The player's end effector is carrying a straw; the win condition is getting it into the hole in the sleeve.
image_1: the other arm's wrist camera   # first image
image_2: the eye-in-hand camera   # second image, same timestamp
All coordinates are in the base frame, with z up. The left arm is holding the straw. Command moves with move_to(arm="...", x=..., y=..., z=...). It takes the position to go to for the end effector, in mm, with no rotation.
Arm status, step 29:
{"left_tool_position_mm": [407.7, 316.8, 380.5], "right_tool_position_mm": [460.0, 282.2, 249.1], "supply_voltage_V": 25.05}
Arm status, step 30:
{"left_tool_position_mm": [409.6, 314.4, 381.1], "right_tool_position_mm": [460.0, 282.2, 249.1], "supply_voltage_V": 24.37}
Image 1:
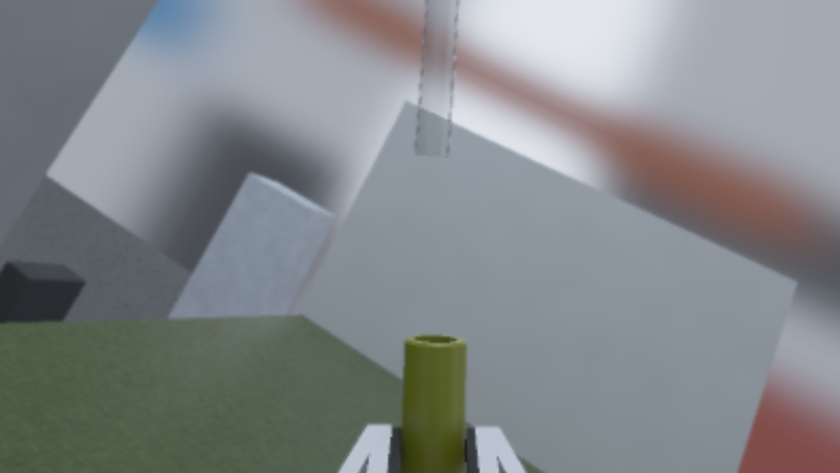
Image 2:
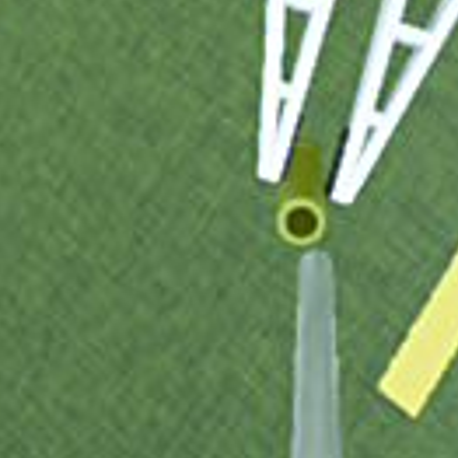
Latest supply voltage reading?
24.37 V
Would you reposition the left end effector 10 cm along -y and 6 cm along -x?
move_to(arm="left", x=349.6, y=214.4, z=381.1)
